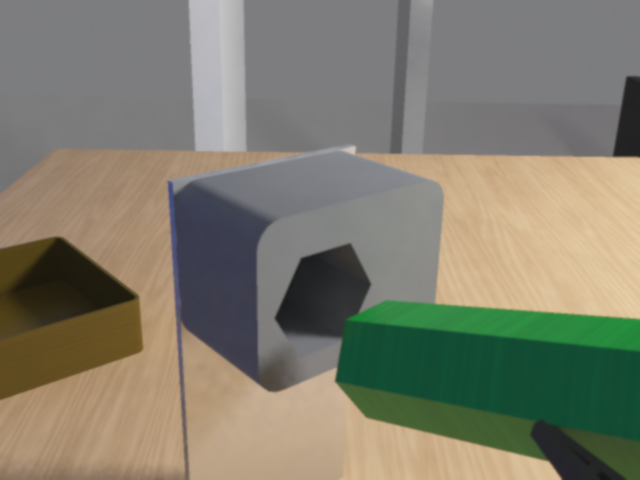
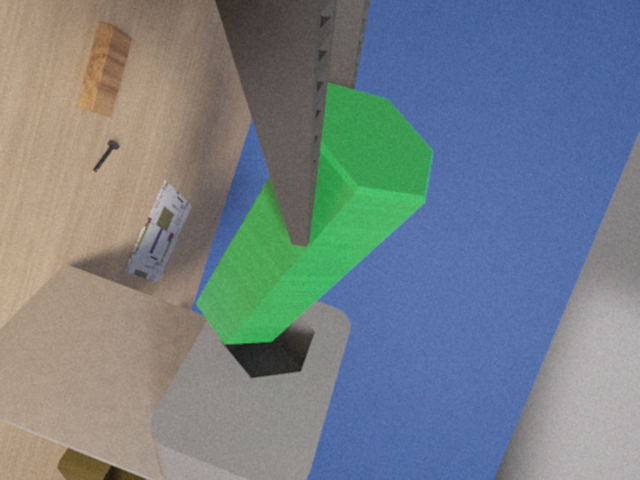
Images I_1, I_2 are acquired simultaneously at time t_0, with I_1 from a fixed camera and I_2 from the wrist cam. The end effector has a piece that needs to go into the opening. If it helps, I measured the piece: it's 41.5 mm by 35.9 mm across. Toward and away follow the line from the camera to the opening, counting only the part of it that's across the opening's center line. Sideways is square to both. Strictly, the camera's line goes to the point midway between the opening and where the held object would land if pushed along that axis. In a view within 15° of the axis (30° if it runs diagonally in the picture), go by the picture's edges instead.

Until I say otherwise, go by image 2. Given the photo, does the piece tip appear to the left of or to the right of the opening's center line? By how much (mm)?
left, 15 mm

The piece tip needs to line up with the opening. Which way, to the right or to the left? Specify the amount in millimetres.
right, 15 mm

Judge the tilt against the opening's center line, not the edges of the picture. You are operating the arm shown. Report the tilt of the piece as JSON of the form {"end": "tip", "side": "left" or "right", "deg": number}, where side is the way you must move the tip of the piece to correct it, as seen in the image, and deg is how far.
{"end": "tip", "side": "right", "deg": 16}

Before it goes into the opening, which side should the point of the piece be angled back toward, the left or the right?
It should be angled back toward the right.

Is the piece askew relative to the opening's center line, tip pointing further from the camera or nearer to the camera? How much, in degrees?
further, 9°

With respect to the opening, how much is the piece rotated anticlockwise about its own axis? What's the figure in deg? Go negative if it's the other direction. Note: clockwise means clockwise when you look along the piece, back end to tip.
2

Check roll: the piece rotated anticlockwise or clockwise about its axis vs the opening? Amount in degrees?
anticlockwise, 2°
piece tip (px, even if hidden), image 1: x=373, y=357
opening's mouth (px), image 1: x=325, y=300
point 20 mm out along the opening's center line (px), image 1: x=362, y=321
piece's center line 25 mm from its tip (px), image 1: x=428, y=366
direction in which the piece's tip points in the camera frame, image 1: [-0.67, 0.01, 0.74]
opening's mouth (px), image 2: x=269, y=336
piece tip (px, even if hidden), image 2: x=242, y=304
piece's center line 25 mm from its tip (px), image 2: x=262, y=279
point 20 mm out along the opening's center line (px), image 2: x=274, y=313
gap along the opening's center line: 23 mm
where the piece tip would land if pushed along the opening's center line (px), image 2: x=239, y=331
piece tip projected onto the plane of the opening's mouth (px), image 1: x=331, y=332
